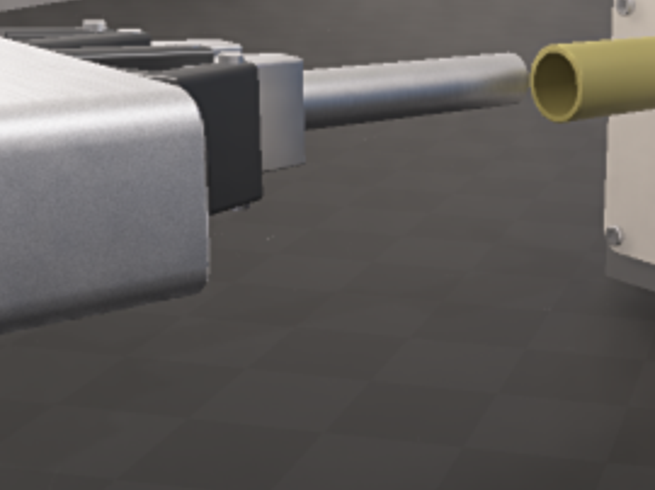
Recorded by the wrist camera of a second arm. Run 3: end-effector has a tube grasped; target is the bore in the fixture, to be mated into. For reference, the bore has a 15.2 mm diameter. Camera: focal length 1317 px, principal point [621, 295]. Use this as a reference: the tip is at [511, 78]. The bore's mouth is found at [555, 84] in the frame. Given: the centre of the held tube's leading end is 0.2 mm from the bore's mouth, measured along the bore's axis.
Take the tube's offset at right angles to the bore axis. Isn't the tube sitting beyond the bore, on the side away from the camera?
Yes

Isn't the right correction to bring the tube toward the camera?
Yes

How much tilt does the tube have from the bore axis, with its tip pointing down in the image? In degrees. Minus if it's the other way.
0

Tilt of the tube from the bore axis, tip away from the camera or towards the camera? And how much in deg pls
0 degrees

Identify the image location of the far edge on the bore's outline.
[534, 86]

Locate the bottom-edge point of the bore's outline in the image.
[559, 116]

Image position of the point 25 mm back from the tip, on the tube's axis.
[430, 87]

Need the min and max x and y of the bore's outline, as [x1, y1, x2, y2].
[533, 51, 578, 116]

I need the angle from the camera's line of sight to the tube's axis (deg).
48

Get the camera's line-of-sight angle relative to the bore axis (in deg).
46

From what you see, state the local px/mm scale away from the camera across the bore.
2.9

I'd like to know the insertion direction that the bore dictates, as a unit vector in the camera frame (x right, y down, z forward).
[0.68, -0.20, 0.70]

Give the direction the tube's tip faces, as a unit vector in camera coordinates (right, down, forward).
[0.69, -0.19, 0.70]

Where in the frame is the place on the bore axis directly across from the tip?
[555, 84]

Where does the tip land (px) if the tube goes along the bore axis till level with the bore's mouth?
[511, 78]
